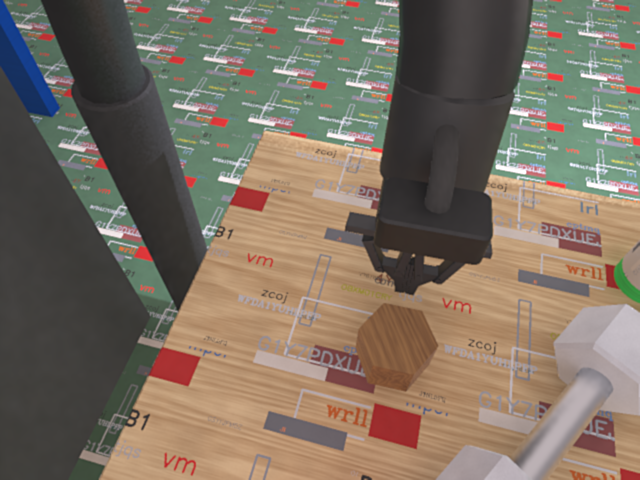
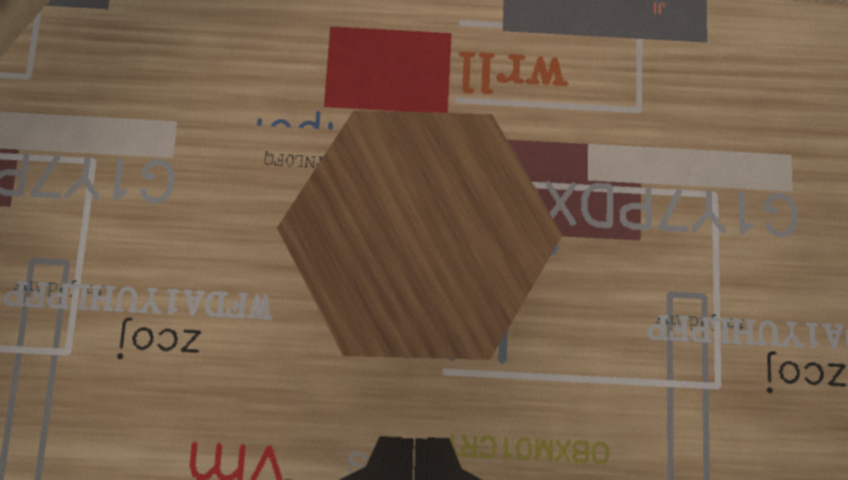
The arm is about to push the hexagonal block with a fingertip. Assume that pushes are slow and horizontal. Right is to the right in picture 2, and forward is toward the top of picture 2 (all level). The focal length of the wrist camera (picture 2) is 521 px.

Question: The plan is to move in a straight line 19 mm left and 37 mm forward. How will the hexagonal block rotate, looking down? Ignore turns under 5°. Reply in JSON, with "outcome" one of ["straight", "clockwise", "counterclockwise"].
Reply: {"outcome": "clockwise"}

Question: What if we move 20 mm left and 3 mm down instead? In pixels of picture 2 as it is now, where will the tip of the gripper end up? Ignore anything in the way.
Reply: (324, 458)
